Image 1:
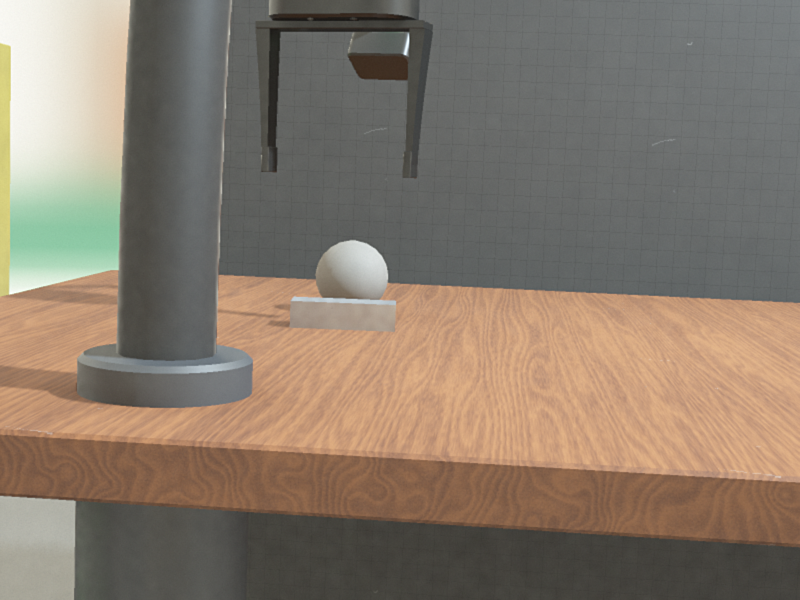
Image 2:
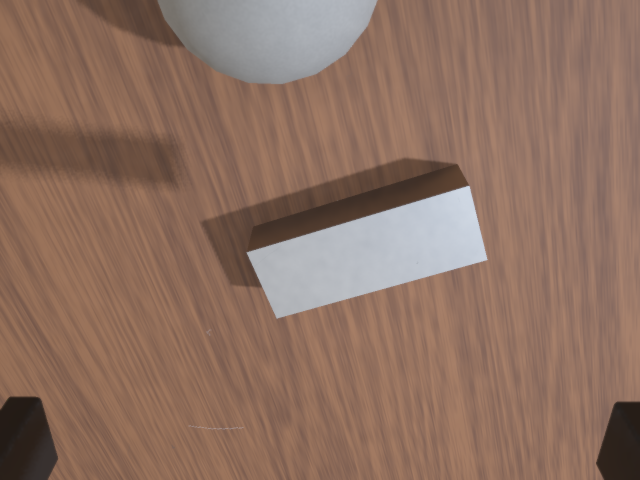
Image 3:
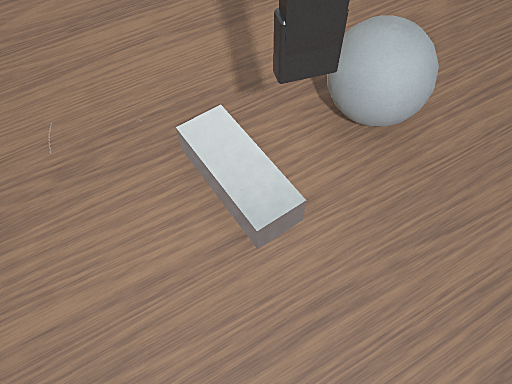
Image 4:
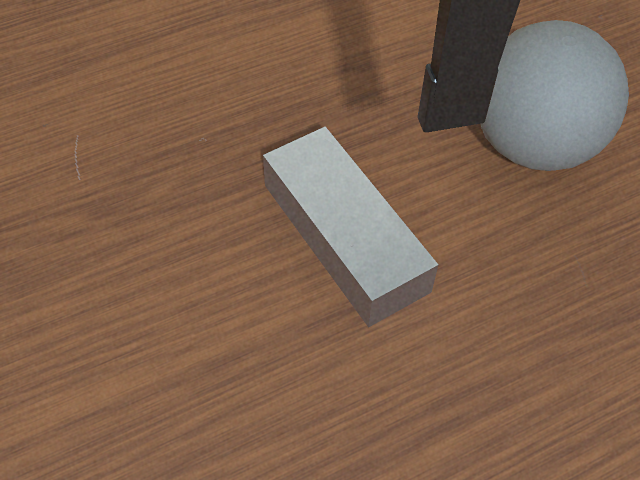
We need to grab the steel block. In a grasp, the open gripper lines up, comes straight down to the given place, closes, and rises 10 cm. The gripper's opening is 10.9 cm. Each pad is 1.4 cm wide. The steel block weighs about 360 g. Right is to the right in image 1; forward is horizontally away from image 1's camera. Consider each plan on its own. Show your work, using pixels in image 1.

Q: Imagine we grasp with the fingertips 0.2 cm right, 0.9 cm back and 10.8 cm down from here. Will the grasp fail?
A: Open fingertips: [270, 311] and [403, 322]
Their height above the table: 0.6 cm
Way in: clear.
The fingers overlap it by 1.4 cm from their tips.
Width at the pads: 8.3 cm
Once gripped, the pads press on it head-on.
Weight: about 360 g
Center of mass: [343, 314], 0.6 cm horizontally from the middle of where it's gripped
The pads can hold that.
Answer: No.

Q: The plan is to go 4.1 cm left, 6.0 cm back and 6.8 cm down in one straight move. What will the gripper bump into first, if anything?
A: Path of the gripper's tip: [337, 174] to [273, 268]
Height above the table: 11.5 cm to 4.6 cm
Nothing is in the way.
Answer: Nothing
